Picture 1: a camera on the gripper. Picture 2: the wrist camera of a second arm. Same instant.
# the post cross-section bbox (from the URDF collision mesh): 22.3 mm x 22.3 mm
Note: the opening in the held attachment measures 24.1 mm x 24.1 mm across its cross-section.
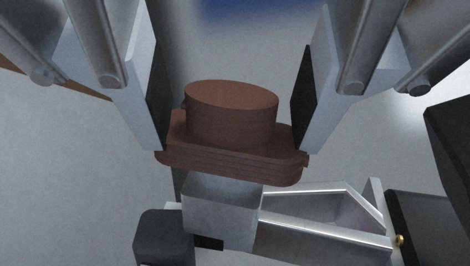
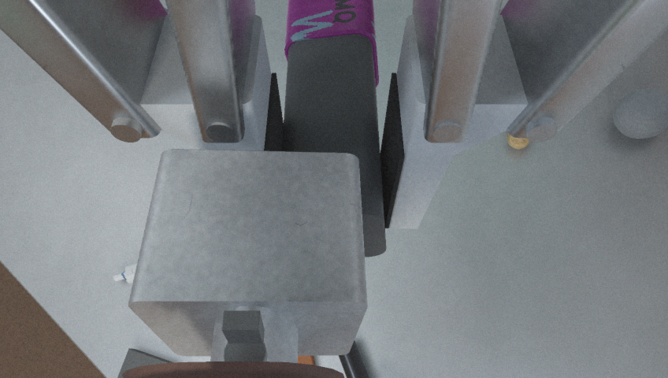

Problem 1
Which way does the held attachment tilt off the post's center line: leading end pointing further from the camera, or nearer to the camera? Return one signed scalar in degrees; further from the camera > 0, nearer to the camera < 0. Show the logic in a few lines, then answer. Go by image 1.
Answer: If it were straight, the held attachment would be seen about 40° from end-on
It's seen about 38° from end-on
Its rear end leans 40 - 38 = 2° nearer to the camera, so its leading end points further from the camera
Answer: 2
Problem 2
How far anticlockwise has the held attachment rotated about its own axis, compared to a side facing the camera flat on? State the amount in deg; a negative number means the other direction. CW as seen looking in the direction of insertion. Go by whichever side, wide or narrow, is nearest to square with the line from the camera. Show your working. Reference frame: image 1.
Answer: Across its leading end, its midline runs from (193, 204) to (258, 217)
Square to the camera, that would run from (191, 209) to (259, 212)
So it's rolled about 11° clockwise
Answer: -11
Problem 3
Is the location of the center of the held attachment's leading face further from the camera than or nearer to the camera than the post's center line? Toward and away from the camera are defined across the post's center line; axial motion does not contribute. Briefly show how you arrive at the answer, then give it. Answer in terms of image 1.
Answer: Image 1: leading end at (225, 210), post at (163, 230)
Image 2: leading end at (266, 200), post at (334, 239)
Let g be the gap along the axis, d the offset away from image 1's camera, and s the offset to the right in image 1
s ≈ 26.5 mm
In image 1 it looks 2.1 mm out along the axis: 0.61 g + 0.79 d - 0.12 s = 2.1
In image 2 it looks -6.6 mm out along the axis: 0.91 g + 0.12 d - 0.39 s = -6.6
Solving: g = 3.6 mm, d = 3.9 mm
Answer: further
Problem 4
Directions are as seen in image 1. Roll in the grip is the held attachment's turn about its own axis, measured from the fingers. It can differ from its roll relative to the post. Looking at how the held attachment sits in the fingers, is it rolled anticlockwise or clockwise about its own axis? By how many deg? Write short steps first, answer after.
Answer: Across its leading end, its midline runs from (193, 204) to (258, 217)
Square in the fingers, that would run from (191, 209) to (259, 211)
So it's rolled about 12° clockwise
Answer: 12 degrees clockwise
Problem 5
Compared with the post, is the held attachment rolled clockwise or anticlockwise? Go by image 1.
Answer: clockwise
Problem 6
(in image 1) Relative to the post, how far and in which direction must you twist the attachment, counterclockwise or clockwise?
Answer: Twist it 12° counterclockwise.
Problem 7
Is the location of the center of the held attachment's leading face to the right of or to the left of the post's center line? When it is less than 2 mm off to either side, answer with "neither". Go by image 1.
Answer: right
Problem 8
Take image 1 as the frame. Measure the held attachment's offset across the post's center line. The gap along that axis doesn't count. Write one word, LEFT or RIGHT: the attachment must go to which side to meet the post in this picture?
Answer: LEFT
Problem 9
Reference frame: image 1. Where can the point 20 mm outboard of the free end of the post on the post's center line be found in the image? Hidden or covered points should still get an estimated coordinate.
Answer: (157, 197)
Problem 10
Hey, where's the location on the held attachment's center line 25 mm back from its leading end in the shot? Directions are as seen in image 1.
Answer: (227, 169)
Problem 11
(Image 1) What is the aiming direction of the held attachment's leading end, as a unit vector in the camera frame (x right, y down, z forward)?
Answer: [-0.05, 0.79, 0.62]
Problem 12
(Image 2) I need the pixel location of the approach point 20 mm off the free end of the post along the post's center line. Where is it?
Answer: (334, 332)
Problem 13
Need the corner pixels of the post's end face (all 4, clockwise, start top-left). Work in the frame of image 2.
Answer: (271, 220), (382, 212), (387, 255), (295, 261)
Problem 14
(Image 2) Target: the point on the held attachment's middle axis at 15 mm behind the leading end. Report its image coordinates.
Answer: (260, 284)
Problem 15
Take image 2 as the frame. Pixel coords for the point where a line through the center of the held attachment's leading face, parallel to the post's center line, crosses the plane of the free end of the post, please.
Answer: (268, 182)
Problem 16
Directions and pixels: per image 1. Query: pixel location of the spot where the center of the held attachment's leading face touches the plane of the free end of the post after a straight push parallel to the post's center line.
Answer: (225, 216)
